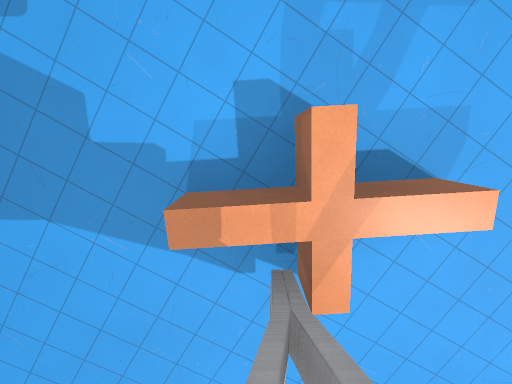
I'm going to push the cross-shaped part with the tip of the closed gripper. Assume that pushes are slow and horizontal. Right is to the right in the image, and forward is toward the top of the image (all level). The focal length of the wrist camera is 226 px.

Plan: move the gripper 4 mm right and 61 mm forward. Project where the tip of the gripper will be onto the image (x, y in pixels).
[292, 156]

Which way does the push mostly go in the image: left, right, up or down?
up

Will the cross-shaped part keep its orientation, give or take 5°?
No
